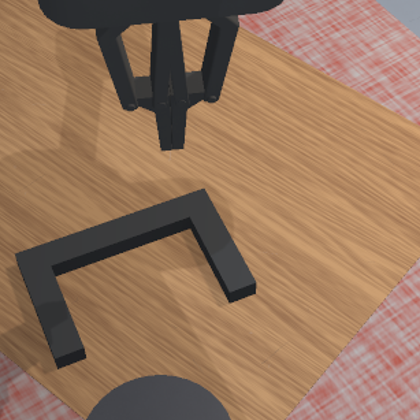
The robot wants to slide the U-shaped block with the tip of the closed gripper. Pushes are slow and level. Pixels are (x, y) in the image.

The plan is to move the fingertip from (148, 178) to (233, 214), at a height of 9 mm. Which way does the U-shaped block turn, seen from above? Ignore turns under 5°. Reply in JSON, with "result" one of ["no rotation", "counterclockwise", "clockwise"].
{"result": "clockwise"}

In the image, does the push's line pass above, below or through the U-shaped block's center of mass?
Above it

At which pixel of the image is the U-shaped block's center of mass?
(128, 259)

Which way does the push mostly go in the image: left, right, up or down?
right
